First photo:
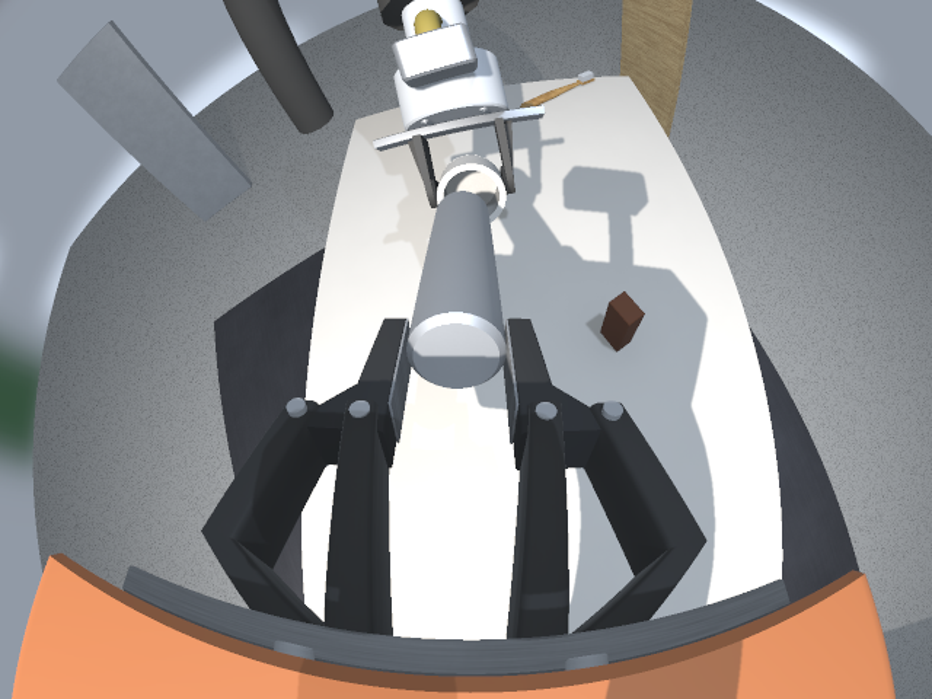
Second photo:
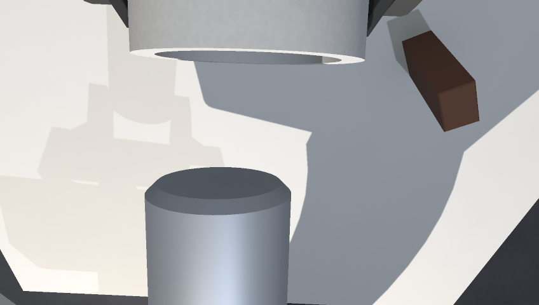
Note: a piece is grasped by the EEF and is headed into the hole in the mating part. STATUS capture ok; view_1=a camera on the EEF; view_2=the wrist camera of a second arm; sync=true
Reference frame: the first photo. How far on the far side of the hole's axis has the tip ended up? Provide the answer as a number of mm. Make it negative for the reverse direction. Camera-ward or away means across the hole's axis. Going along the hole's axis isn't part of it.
3.1

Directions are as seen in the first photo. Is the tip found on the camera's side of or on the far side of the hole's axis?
Far side

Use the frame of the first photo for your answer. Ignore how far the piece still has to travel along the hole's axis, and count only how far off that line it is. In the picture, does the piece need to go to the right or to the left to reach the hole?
It needs to go to the right.

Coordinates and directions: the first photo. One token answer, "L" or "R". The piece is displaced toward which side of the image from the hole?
L
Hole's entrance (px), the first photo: (471, 196)
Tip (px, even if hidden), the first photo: (462, 214)
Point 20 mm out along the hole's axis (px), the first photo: (471, 207)
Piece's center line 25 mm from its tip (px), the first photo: (461, 232)
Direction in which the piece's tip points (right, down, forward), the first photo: [0.01, -0.64, 0.76]
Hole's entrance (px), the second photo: (249, 58)
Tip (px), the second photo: (219, 180)
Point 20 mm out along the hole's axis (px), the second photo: (247, 167)
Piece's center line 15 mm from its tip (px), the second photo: (219, 252)
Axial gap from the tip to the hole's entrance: 23.1 mm
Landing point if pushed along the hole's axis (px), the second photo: (220, 58)
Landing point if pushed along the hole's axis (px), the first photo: (463, 201)
